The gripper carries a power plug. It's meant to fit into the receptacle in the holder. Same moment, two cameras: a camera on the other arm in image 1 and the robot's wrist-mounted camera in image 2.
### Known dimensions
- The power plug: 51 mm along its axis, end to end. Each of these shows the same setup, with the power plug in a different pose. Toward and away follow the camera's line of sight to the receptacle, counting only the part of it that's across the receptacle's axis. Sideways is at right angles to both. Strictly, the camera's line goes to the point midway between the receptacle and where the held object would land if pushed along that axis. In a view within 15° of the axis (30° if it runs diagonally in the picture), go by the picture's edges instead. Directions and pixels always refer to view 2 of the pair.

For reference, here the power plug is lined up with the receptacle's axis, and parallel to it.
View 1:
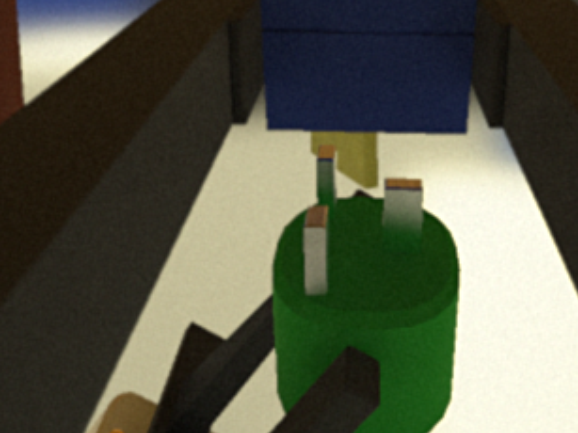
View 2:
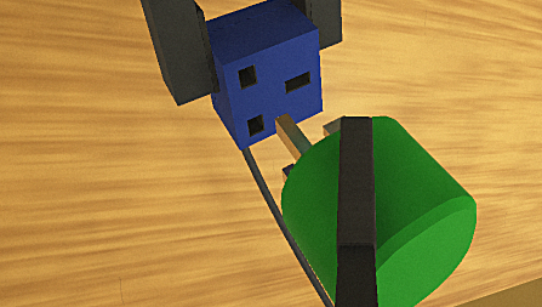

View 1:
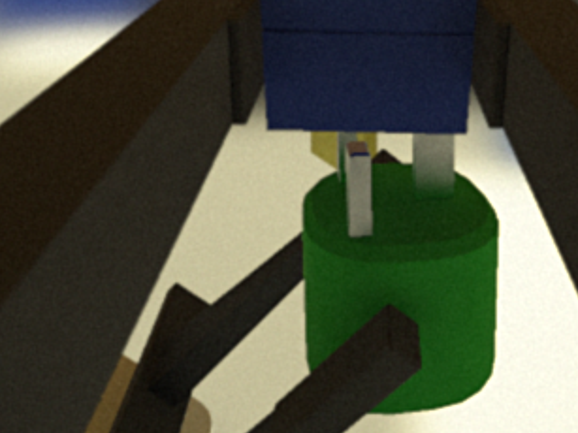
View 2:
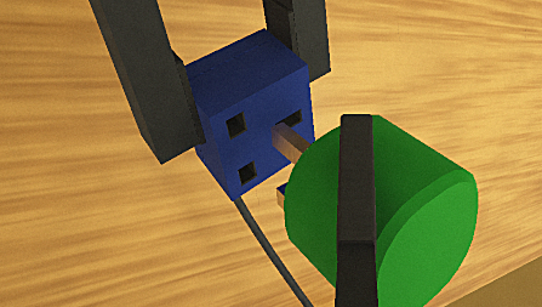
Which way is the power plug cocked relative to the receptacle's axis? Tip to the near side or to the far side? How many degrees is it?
7.9° to the far side
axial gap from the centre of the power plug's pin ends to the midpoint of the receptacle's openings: 10.4 mm

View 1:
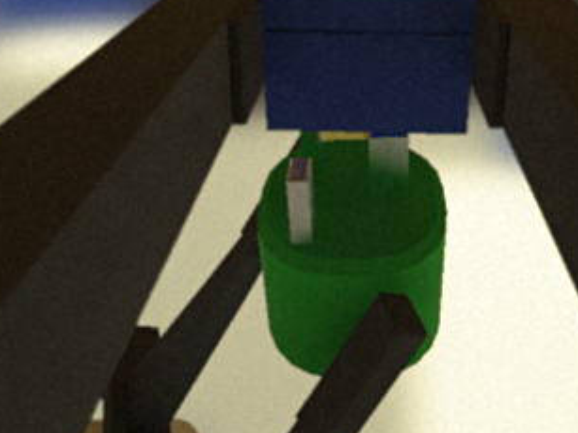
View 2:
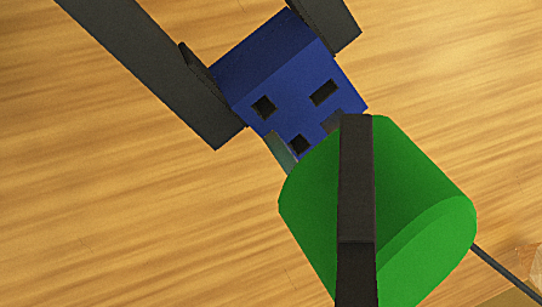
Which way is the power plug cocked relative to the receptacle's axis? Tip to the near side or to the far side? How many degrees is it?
7.9° to the near side
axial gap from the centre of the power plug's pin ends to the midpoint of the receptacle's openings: 10.7 mm

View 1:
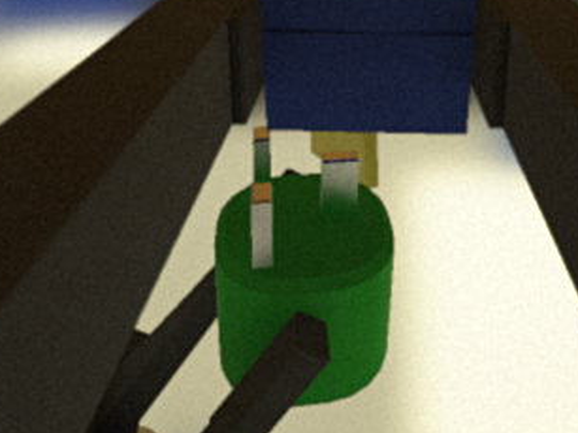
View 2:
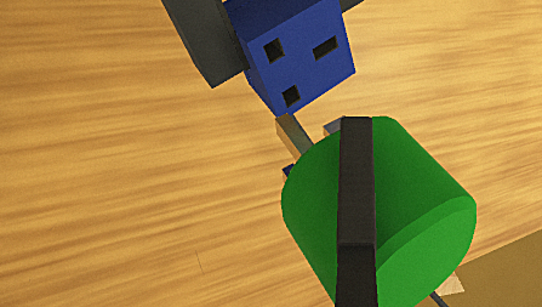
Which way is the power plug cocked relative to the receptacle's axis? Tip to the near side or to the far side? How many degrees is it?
0.3° to the near side
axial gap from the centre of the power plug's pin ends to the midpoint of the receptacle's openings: 21.7 mm
